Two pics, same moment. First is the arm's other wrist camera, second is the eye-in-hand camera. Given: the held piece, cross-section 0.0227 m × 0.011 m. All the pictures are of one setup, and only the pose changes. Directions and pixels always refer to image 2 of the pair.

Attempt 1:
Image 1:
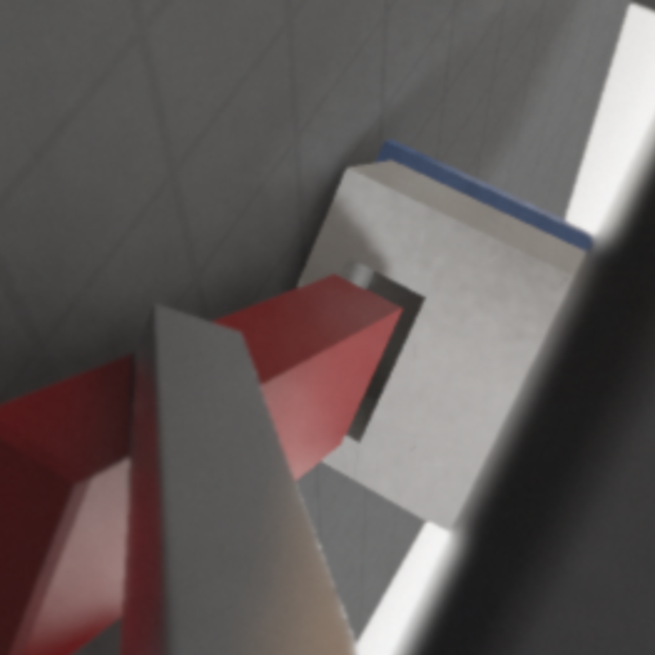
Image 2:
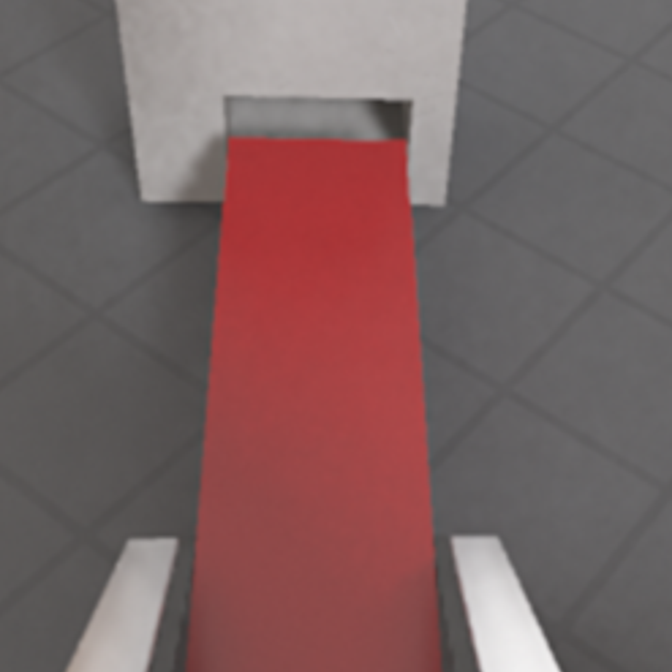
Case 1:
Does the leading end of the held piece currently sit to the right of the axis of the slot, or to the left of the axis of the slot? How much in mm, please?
0.0 mm
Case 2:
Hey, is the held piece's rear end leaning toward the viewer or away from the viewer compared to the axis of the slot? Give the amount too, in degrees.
0 deg
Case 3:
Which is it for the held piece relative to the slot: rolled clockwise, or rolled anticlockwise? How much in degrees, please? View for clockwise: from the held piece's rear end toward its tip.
0 deg
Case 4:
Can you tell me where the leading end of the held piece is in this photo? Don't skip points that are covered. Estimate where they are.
[318, 167]

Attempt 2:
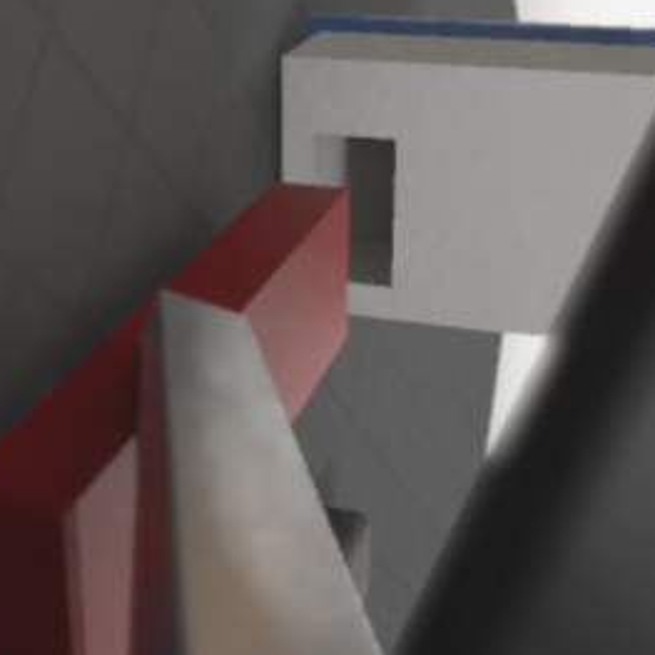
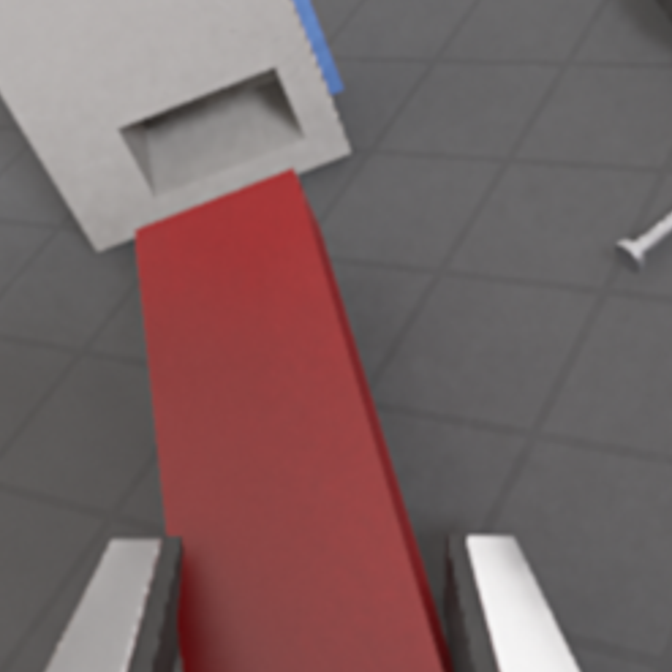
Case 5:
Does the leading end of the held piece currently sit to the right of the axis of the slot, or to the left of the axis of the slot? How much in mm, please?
0.6 mm left
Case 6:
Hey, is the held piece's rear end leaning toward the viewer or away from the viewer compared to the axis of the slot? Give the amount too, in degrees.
0 deg
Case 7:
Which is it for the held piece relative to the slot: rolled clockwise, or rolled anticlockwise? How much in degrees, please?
0 deg
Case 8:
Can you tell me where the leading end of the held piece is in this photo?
[228, 225]

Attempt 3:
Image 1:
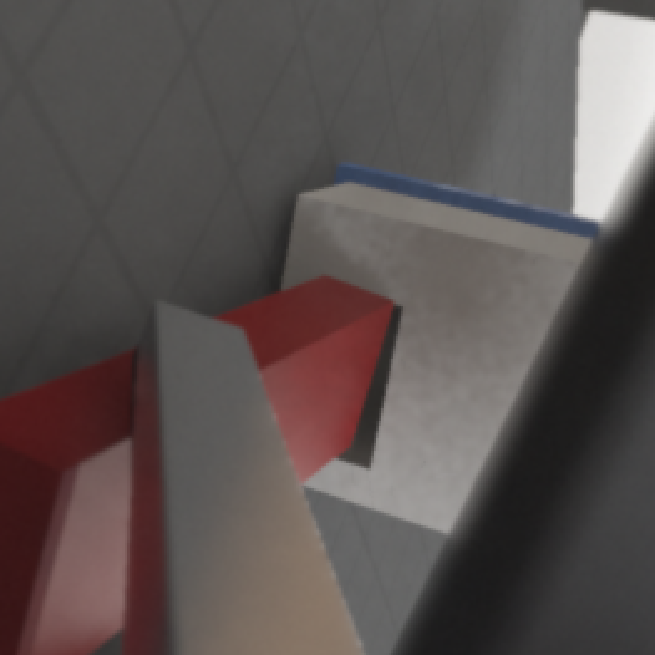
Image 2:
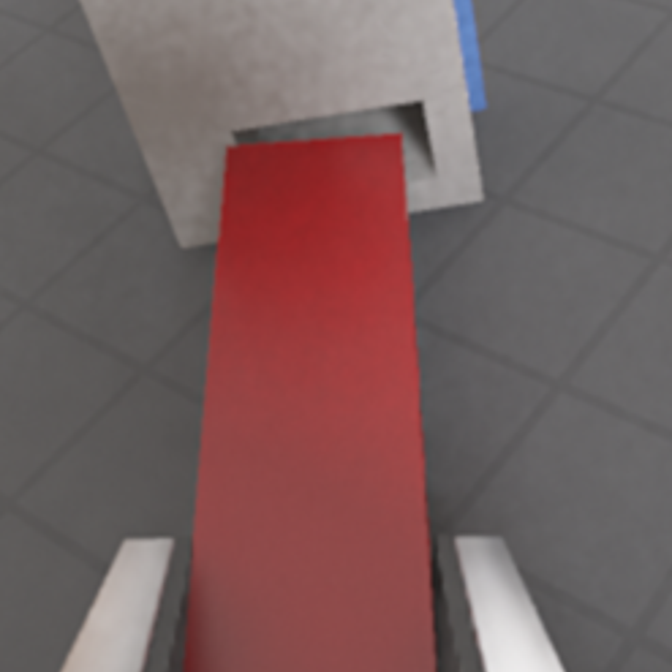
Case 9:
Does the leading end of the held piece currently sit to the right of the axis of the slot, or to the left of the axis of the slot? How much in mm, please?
2.5 mm left
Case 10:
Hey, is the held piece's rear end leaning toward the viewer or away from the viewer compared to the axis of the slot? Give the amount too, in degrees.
0 deg
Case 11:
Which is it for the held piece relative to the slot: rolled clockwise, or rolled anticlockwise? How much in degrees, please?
5 deg clockwise
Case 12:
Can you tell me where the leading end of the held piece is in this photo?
[318, 167]

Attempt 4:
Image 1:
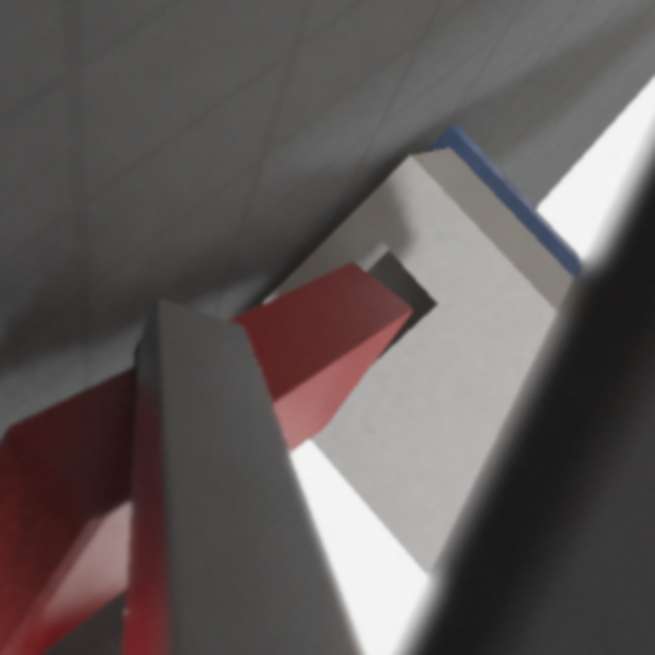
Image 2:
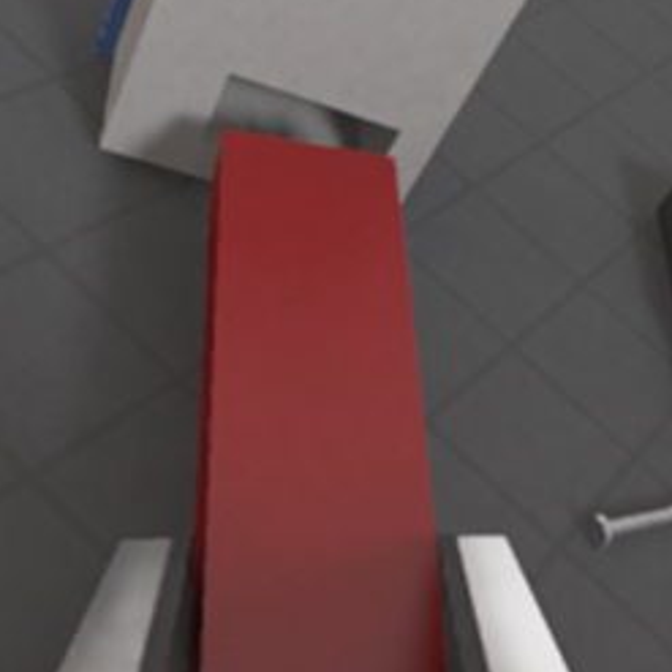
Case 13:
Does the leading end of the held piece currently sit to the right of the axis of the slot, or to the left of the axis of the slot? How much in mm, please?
0.3 mm right
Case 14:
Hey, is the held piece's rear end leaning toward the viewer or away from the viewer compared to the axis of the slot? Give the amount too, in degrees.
1 deg toward
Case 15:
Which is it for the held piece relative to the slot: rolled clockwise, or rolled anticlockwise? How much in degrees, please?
10 deg anticlockwise
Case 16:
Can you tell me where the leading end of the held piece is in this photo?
[301, 171]

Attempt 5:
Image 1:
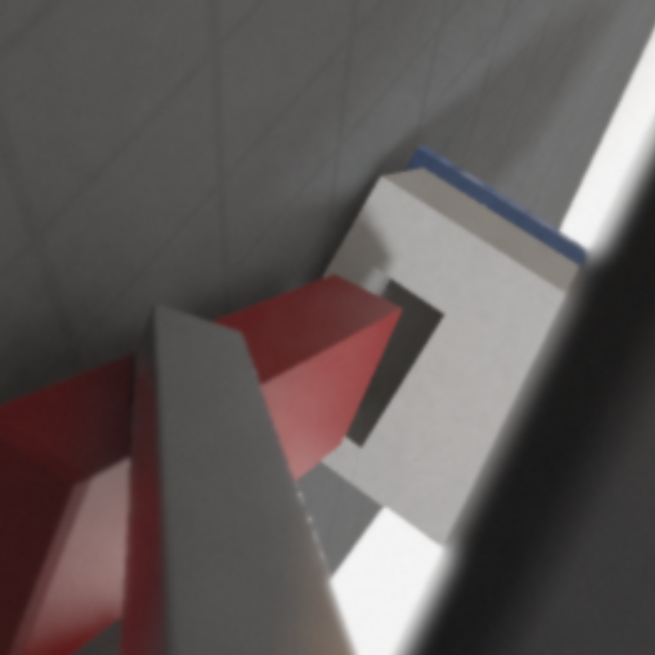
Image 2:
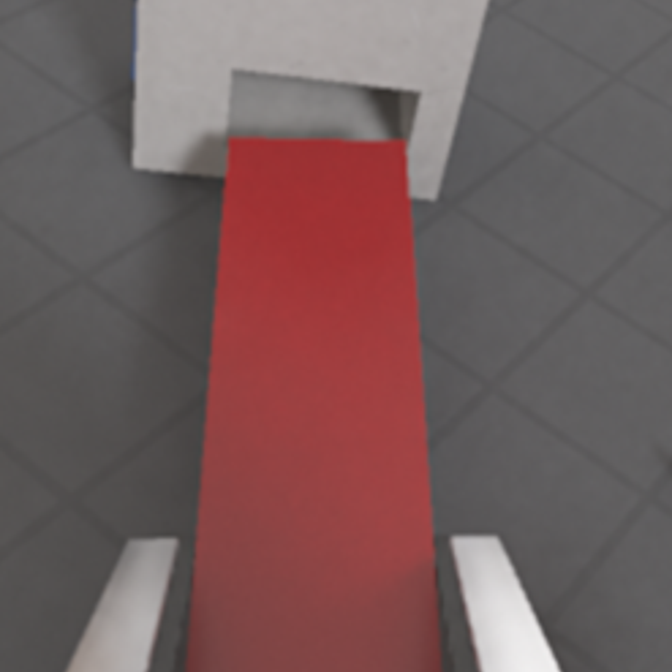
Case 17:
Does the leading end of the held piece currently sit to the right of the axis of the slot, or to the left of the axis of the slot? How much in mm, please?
0.4 mm left
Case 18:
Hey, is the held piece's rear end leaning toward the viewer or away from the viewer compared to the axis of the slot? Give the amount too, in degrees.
0 deg
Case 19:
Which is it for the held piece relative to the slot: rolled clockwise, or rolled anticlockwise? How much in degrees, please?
7 deg anticlockwise
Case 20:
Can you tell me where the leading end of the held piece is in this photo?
[318, 167]
